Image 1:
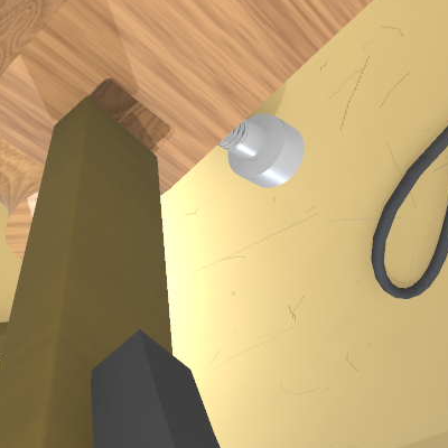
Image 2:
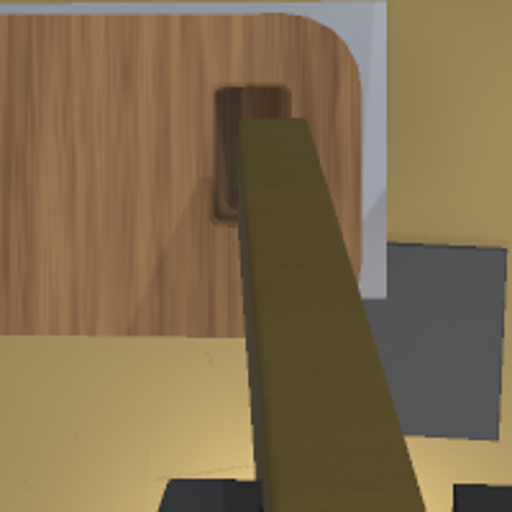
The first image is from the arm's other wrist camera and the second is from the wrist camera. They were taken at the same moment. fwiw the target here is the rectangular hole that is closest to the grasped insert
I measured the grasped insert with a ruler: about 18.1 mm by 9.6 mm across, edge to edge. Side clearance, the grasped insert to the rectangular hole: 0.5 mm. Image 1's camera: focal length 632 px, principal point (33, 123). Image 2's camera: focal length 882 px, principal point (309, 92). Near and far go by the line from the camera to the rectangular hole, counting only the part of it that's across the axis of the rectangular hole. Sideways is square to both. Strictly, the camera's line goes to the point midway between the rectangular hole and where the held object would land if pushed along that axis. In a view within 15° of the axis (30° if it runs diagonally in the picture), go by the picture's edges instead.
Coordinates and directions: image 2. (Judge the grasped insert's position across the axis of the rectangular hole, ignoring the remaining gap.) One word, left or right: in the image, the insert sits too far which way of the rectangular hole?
right

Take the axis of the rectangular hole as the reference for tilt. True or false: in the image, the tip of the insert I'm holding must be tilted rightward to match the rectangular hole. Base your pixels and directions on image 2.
True

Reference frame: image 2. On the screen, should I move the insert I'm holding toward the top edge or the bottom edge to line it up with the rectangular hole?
top

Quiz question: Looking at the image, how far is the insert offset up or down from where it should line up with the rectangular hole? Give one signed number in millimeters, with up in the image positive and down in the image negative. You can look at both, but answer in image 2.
-3.2 mm

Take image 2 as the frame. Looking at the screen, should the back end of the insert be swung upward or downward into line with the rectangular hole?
upward
